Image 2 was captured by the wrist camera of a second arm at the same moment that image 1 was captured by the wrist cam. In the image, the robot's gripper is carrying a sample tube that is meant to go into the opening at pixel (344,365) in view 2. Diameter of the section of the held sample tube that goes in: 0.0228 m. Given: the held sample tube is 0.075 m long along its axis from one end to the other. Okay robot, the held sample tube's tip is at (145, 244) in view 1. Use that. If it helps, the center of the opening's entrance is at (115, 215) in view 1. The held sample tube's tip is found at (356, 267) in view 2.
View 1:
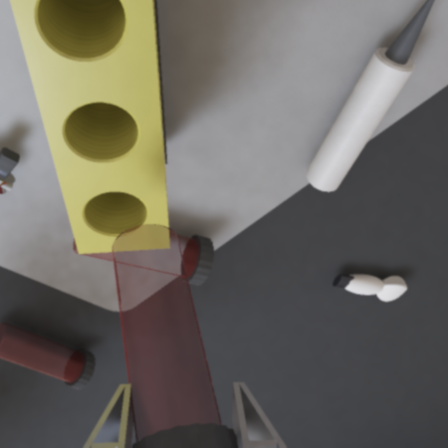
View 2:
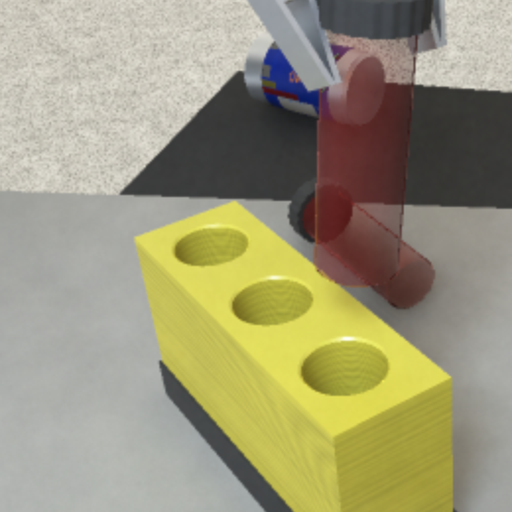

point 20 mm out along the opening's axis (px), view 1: (114, 256)
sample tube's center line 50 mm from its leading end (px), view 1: (170, 383)
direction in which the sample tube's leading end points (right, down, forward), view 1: [-0.16, -0.73, 0.67]
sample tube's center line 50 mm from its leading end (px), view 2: (366, 89)
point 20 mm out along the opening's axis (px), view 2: (339, 305)
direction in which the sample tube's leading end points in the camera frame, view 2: [-0.07, 0.83, 0.56]
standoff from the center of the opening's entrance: 22.4 mm
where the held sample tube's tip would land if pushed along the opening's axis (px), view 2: (361, 333)
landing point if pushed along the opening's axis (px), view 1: (144, 196)

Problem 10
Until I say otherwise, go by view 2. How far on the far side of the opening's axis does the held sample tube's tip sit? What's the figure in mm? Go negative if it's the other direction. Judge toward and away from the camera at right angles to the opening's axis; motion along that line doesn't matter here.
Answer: 13.6

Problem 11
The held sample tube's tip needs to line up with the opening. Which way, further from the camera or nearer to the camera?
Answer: nearer

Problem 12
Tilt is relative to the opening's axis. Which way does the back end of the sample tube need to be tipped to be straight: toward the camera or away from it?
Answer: The back end needs to be tipped toward the camera.

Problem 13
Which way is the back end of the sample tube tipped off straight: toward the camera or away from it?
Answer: The back end is tipped away from the camera.

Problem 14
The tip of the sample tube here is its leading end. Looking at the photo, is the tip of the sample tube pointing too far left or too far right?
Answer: It's pointing too far left.

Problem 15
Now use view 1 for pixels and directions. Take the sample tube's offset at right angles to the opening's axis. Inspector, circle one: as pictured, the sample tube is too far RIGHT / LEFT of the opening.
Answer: Right

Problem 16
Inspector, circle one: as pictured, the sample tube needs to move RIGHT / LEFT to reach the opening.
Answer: Left

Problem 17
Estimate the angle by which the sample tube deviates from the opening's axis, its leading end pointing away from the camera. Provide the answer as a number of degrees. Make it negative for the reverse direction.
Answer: 0
